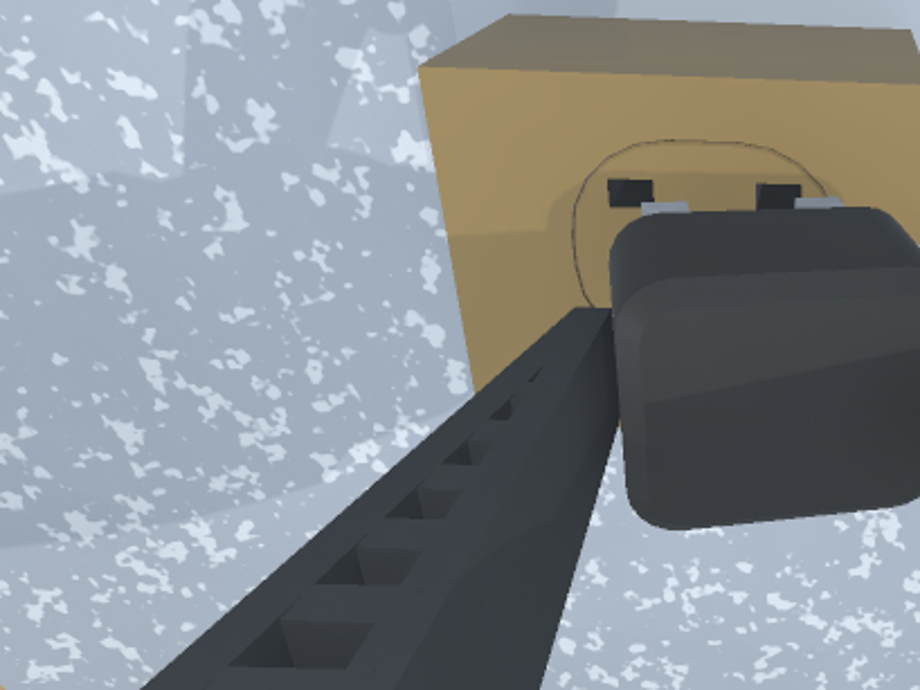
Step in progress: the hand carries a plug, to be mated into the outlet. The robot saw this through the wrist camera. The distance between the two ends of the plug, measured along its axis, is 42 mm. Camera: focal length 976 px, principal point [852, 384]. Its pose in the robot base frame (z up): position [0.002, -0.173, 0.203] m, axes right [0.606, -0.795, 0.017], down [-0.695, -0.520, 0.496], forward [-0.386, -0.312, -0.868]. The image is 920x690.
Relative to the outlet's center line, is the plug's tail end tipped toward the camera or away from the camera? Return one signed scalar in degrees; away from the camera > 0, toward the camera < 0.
-4
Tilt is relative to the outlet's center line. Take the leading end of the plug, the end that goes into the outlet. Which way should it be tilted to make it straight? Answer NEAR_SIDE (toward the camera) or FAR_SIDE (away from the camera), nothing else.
NEAR_SIDE
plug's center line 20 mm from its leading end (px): [764, 330]
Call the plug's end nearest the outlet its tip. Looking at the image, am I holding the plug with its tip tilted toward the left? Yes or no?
Yes
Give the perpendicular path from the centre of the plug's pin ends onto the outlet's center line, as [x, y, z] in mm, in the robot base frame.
[-3.2, 4.9, 0.0]
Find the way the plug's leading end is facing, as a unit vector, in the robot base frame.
[-0.15, 0.17, -0.97]
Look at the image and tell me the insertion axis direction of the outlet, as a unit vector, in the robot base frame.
[0.00, 0.00, -1.00]
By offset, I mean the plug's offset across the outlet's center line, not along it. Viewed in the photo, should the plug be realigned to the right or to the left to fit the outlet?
Left
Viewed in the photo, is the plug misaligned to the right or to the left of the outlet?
Right
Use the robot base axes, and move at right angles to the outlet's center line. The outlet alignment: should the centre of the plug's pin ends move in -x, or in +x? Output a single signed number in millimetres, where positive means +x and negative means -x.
-3
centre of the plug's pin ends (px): [741, 273]
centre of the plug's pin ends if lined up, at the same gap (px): [702, 270]
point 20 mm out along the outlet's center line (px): [690, 311]
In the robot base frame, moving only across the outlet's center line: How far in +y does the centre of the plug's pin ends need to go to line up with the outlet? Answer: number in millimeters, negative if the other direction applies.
+5
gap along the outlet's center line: 6 mm
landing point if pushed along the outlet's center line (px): [744, 257]
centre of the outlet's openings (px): [707, 255]
